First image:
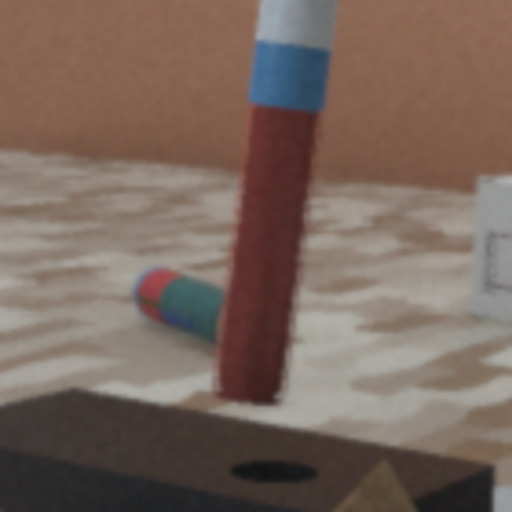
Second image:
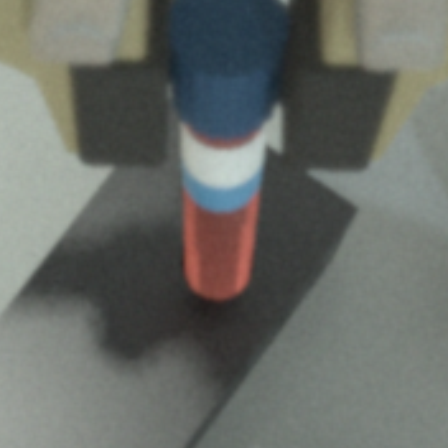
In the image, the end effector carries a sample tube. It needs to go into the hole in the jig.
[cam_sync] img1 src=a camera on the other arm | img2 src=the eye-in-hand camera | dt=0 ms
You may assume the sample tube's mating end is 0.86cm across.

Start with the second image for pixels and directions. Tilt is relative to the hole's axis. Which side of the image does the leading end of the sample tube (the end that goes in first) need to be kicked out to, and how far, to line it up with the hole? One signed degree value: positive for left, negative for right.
2°
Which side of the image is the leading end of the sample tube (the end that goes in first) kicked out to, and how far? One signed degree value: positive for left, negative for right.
-2°
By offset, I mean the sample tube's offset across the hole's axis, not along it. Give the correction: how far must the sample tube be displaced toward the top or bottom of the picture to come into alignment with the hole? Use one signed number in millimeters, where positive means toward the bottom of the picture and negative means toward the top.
-3.3 mm
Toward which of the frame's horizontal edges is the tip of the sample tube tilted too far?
Toward the bottom edge
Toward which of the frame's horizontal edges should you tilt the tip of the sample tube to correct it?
Toward the top edge
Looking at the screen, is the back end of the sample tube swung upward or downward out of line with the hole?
upward
